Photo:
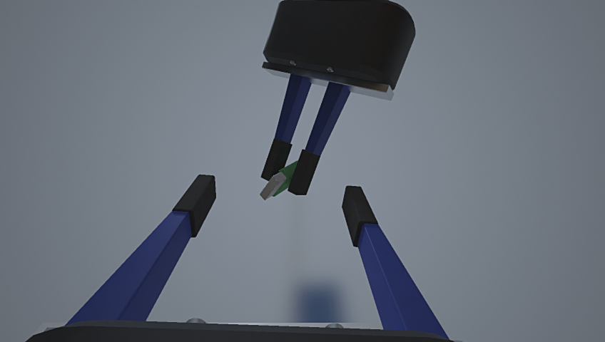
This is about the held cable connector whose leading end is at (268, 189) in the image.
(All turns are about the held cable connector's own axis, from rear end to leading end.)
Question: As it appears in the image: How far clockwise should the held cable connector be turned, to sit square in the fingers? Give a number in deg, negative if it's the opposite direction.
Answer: -31
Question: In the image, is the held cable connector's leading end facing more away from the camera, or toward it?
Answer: Toward
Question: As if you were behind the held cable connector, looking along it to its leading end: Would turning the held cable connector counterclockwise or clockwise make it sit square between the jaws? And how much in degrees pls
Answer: Clockwise, 31°
